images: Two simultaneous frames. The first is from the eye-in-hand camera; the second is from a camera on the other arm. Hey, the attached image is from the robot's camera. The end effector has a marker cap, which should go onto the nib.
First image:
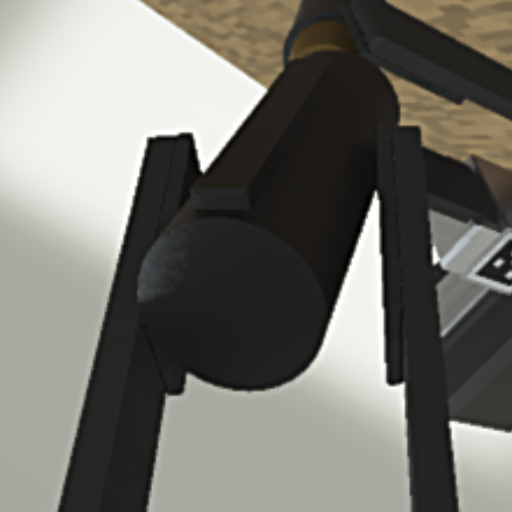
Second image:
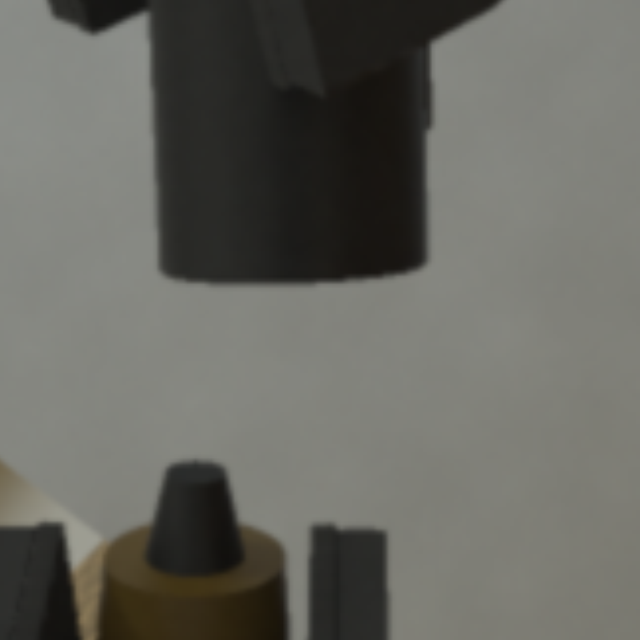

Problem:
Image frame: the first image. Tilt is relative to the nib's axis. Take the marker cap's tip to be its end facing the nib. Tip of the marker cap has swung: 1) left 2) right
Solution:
2
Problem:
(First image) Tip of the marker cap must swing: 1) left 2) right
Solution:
1
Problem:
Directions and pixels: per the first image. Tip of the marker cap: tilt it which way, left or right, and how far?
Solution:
8° to the left
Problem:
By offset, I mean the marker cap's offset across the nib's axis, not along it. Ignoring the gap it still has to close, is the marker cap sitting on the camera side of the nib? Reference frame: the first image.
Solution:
Yes
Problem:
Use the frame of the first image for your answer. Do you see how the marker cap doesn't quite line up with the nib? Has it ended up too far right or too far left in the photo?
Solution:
It's ended up too far right.
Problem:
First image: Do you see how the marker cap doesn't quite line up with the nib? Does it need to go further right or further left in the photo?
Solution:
It needs to go further left.
